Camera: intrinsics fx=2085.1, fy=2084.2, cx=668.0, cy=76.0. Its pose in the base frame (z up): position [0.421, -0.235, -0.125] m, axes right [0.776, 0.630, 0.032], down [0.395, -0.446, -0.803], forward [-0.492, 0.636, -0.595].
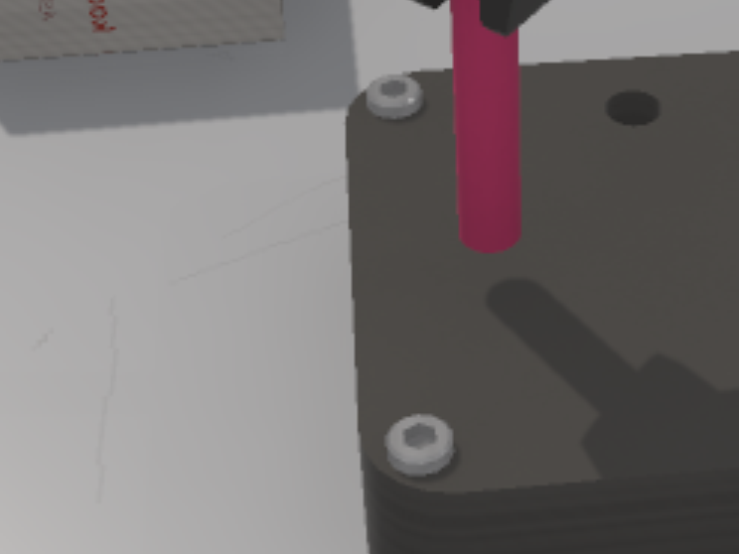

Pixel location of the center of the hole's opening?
(633, 108)
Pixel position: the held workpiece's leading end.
(490, 232)
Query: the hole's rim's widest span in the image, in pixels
57
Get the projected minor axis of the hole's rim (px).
35
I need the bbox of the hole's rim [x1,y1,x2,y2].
[604, 90, 662, 125]
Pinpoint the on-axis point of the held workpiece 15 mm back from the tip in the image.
(487, 111)
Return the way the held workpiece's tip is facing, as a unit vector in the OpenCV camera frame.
[-0.03, 0.80, 0.59]
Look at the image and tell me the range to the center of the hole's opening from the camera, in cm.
23.1 cm
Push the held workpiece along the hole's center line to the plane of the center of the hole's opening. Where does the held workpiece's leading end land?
(491, 275)
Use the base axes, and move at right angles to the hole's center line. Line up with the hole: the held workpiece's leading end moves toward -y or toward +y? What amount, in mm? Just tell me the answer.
30.5 mm +y
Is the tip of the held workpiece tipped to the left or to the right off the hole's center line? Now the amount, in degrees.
0°
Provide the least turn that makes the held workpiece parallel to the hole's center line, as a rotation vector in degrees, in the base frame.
[0, 0, 0]
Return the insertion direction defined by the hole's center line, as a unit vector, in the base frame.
[0.00, 0.00, -1.00]
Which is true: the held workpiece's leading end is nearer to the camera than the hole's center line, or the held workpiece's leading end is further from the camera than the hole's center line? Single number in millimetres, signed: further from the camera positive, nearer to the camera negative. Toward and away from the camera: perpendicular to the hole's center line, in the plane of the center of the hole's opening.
-27.5
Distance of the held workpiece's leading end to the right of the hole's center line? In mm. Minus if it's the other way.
-14.8
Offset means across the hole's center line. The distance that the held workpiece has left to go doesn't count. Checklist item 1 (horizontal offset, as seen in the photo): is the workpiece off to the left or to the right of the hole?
Left
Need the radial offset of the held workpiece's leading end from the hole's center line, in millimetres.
31.3
